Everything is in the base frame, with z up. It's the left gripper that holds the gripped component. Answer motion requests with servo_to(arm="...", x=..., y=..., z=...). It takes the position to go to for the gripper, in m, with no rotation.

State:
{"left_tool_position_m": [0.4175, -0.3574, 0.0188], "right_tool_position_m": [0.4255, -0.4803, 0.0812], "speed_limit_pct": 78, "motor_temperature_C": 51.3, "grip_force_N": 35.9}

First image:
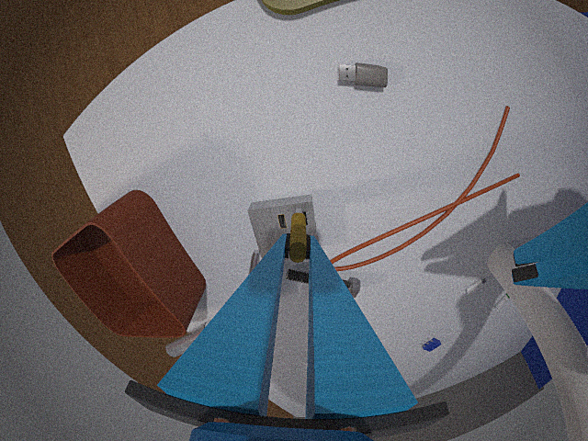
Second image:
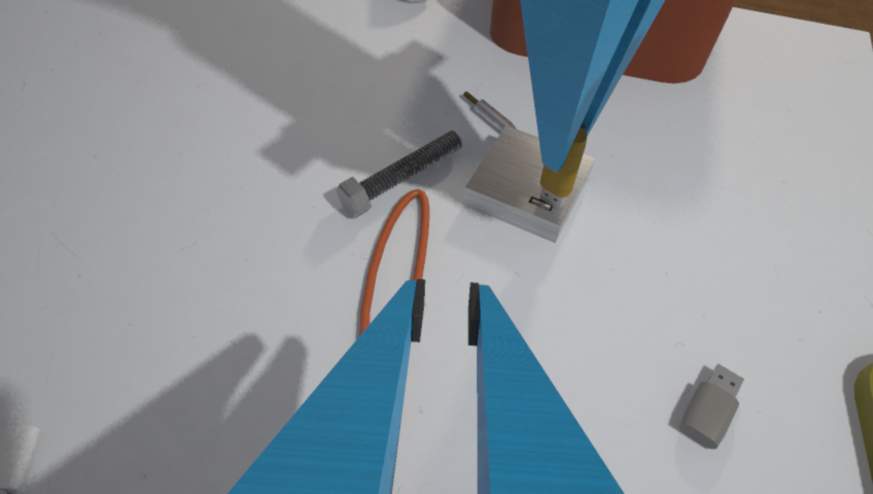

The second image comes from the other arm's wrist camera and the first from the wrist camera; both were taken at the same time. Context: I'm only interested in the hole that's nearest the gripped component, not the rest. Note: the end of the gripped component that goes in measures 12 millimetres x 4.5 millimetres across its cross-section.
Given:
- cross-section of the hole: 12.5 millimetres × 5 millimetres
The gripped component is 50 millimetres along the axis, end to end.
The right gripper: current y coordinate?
-0.4803
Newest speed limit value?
78%
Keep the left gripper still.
servo_to(arm="left", x=0.4175, y=-0.3574, z=0.0188)
